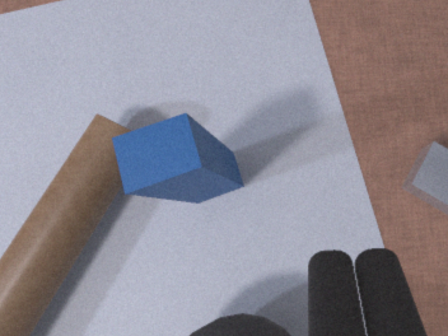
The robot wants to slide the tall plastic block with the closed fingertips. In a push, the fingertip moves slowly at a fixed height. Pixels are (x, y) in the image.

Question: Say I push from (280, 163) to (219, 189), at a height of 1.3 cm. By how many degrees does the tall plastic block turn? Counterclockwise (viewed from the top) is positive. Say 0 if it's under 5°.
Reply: -58

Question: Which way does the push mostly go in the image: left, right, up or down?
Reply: left
